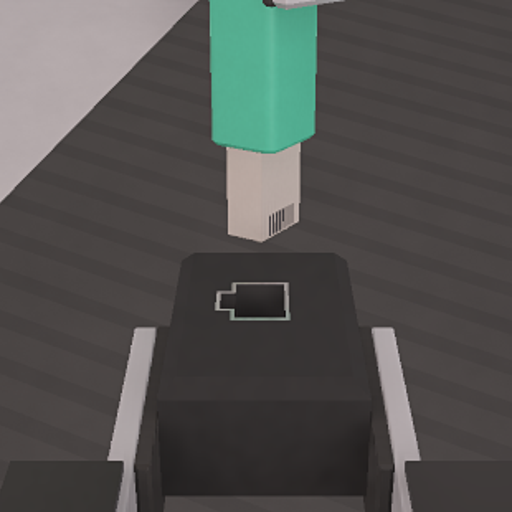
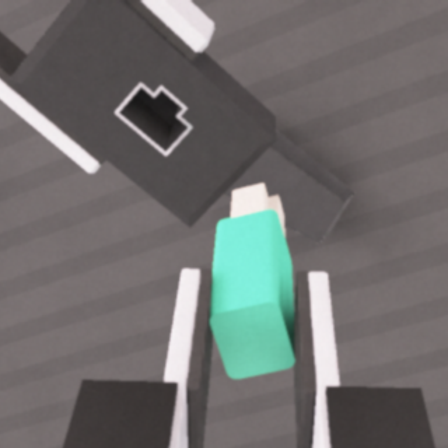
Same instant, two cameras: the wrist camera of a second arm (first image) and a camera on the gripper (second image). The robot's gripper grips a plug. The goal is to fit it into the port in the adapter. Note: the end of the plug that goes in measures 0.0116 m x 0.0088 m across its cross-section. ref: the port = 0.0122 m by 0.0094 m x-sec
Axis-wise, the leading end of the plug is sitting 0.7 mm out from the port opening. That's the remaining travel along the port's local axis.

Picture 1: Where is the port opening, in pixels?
[260, 301]

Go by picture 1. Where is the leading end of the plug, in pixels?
[264, 228]

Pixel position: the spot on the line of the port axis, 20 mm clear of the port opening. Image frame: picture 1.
[259, 165]

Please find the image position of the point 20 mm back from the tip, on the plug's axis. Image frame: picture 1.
[264, 108]

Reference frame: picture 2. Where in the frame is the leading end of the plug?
[255, 211]

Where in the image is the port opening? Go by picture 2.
[153, 119]

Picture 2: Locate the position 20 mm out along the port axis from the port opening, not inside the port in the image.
[142, 158]

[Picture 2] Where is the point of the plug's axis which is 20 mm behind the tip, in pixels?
[254, 256]

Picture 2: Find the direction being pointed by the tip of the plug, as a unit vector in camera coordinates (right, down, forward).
[0.01, -0.54, 0.84]

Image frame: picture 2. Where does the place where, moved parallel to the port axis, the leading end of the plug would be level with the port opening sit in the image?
[255, 209]

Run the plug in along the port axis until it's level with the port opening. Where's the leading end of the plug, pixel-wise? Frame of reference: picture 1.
[264, 233]

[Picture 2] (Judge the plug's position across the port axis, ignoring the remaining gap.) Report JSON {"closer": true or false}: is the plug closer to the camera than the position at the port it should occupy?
{"closer": false}

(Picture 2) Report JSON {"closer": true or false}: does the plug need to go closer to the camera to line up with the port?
{"closer": true}

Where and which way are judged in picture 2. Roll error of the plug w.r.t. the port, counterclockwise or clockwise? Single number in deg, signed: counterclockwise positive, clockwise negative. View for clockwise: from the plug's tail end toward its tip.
-33

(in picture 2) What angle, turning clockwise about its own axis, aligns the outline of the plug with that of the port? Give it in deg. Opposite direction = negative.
-33
